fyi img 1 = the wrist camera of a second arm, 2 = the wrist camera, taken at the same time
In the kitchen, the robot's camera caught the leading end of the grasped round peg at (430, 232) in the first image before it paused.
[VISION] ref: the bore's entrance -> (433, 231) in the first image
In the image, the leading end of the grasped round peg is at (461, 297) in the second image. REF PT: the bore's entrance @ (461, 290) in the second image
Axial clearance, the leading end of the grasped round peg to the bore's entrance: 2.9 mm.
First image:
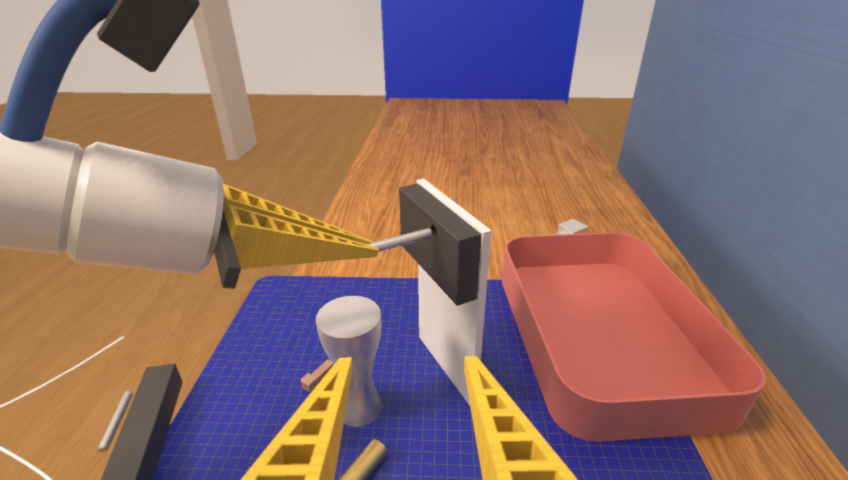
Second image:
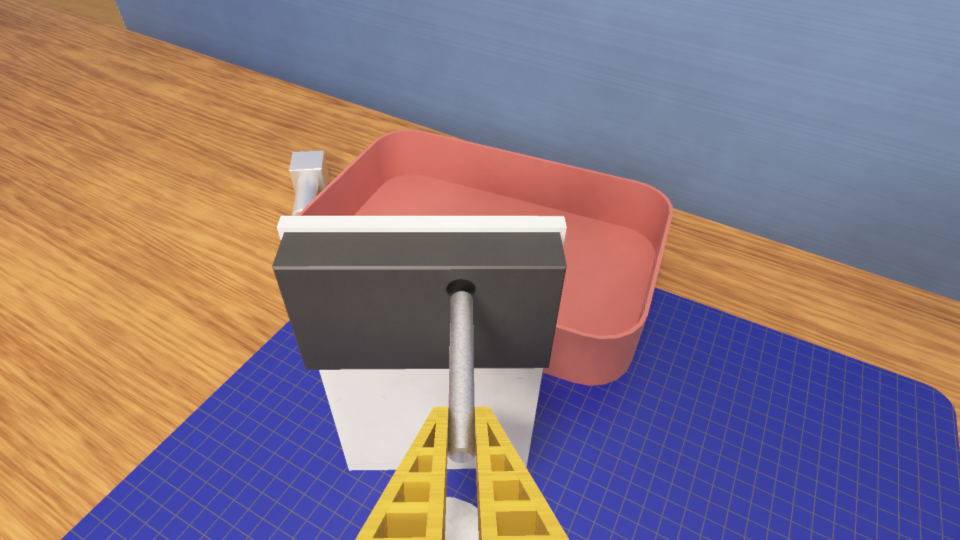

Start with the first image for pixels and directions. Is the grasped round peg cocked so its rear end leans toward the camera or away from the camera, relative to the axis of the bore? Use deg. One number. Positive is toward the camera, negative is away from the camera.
0
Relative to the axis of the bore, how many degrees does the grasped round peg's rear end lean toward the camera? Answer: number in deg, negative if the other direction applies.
0
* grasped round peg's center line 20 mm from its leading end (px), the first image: (405, 239)
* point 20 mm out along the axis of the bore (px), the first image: (408, 237)
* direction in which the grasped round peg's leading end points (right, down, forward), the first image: [0.89, -0.25, 0.38]
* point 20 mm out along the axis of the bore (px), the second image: (461, 337)
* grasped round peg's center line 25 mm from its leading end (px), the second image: (461, 358)
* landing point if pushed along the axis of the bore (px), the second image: (461, 291)
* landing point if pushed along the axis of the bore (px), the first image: (433, 231)
